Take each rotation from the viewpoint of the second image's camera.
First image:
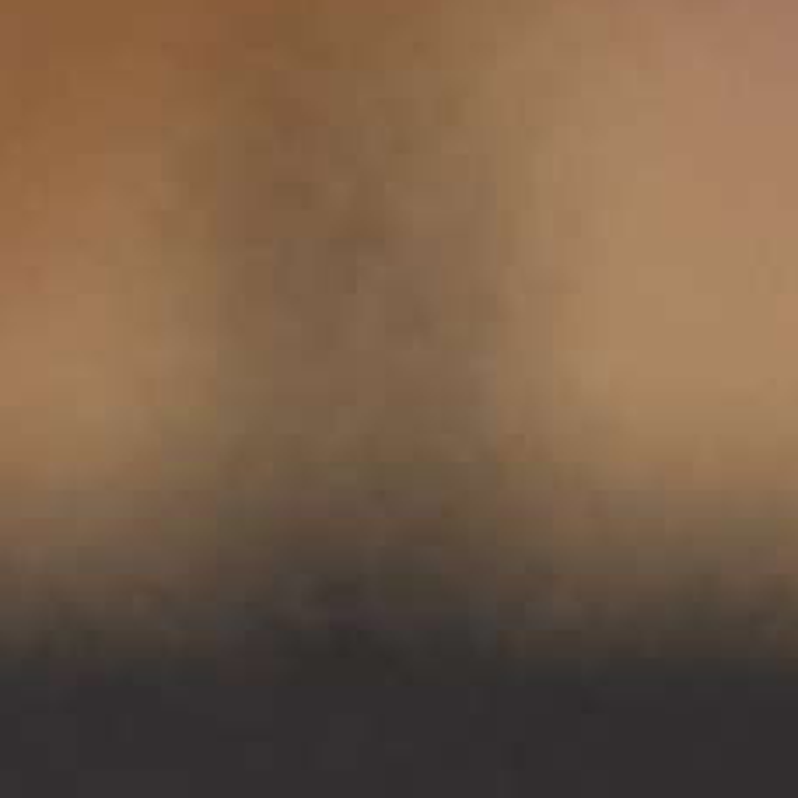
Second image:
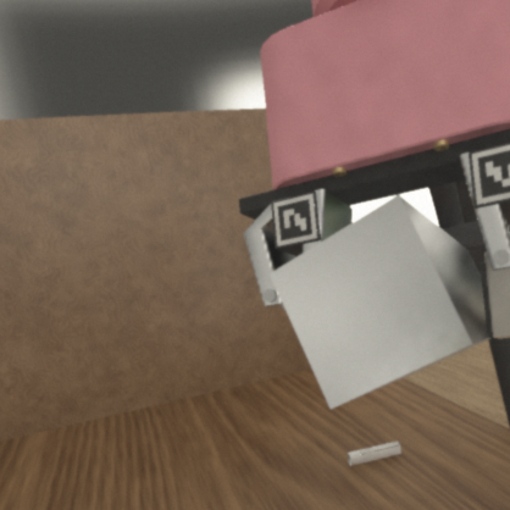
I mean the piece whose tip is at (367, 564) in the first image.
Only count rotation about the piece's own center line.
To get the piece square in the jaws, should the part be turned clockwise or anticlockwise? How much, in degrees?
19 degrees clockwise

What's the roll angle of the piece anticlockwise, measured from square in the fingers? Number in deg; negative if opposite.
19
